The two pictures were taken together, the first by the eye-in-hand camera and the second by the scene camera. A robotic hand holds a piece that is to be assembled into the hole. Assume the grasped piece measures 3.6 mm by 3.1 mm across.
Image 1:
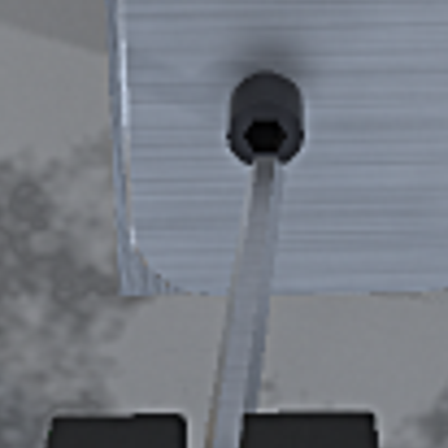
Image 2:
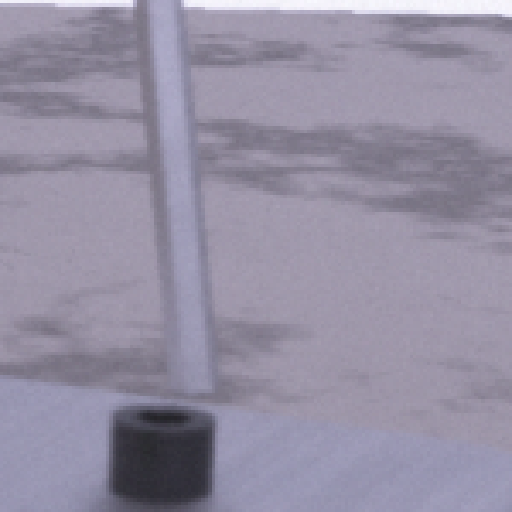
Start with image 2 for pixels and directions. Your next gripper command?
Swing the piece's rear end 8 degrees right, pivoting on its leading end. Move the piece 2.2 mm left and 0.6 mm farther from the camera. Then push it straight in.
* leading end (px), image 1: x=266, y=169
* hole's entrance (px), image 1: x=265, y=136
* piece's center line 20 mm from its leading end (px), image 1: x=251, y=284
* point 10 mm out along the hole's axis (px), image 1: x=263, y=199
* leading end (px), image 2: x=195, y=391
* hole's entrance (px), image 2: x=163, y=417
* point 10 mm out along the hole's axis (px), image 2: x=170, y=281
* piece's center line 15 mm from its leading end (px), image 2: x=176, y=186
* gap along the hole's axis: 2.2 mm
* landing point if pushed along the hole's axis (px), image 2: x=194, y=421
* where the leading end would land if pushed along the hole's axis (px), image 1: x=267, y=156
